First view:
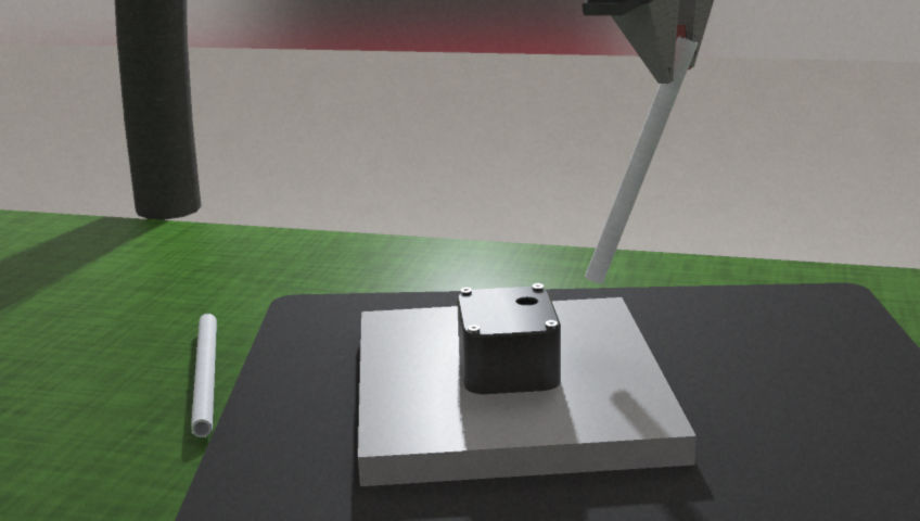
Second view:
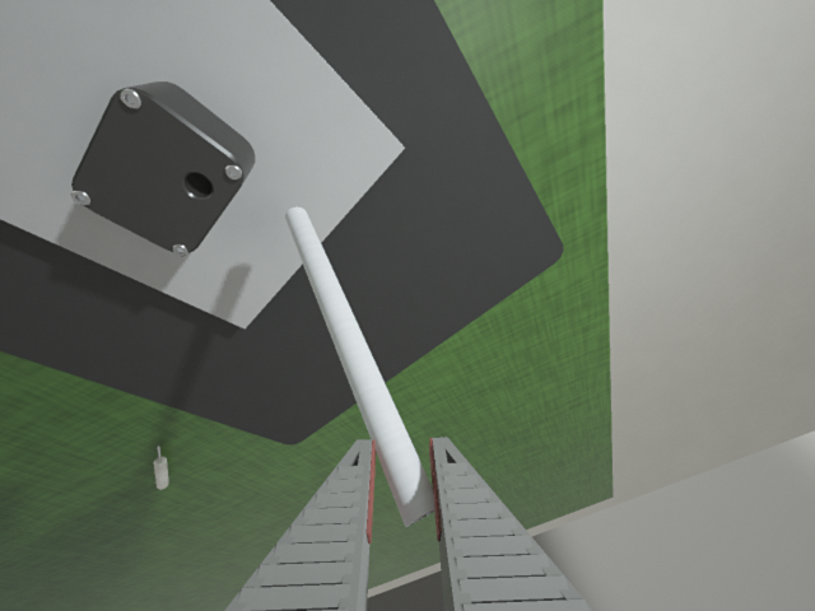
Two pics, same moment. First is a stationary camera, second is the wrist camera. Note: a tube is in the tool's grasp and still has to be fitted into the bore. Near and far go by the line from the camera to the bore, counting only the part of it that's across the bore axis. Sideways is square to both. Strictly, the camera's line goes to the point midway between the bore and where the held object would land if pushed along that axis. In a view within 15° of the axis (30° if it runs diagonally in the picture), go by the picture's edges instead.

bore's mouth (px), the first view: (526, 301)
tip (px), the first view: (594, 279)
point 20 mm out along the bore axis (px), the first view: (526, 265)
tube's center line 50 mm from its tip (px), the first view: (627, 194)
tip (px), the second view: (296, 216)
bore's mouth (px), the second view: (197, 186)
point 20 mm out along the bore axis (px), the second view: (182, 202)
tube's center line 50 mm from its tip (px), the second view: (326, 288)
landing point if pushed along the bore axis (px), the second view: (296, 213)
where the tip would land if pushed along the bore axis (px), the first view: (593, 285)
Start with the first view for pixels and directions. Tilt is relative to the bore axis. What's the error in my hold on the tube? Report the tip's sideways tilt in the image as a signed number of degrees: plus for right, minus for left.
-20°
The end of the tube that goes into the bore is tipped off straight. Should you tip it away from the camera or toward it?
away
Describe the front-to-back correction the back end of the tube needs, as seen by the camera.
Leaning toward the camera
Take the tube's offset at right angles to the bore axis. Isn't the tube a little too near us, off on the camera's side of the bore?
No
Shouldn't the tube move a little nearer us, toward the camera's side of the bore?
Yes
